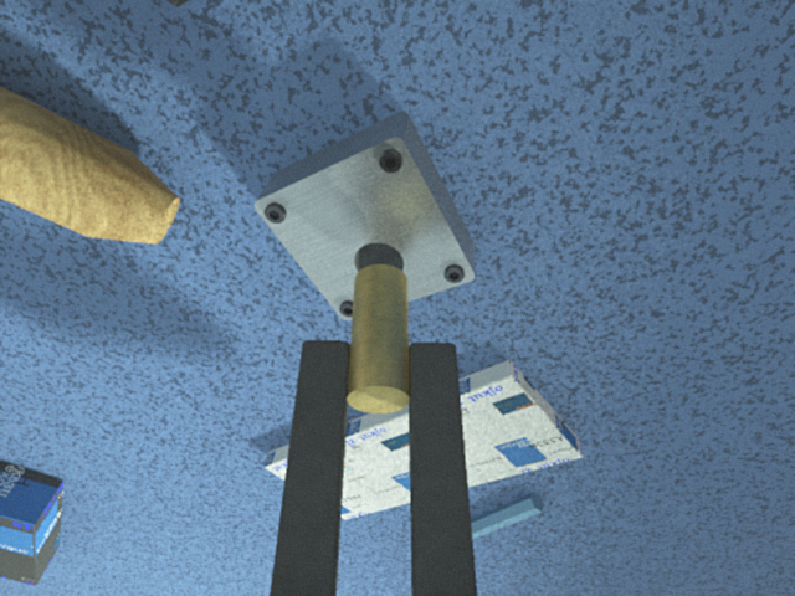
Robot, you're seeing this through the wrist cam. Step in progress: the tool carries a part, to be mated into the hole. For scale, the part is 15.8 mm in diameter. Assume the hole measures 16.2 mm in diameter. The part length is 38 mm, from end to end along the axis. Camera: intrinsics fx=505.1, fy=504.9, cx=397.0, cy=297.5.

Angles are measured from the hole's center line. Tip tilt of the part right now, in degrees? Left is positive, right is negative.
+8°

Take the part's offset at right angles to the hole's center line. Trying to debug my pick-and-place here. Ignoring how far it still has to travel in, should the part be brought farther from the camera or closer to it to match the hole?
Farther

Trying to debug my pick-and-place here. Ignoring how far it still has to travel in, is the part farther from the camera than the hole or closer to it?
Closer

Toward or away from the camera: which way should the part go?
Away from the camera

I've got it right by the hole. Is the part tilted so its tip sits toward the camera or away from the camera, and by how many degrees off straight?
Tip toward the camera, 10°

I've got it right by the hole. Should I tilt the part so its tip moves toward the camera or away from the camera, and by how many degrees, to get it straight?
Tip away from the camera, 10°

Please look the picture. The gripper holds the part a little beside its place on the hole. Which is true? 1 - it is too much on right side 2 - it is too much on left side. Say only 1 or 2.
1

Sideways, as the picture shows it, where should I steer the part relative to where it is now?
Further left
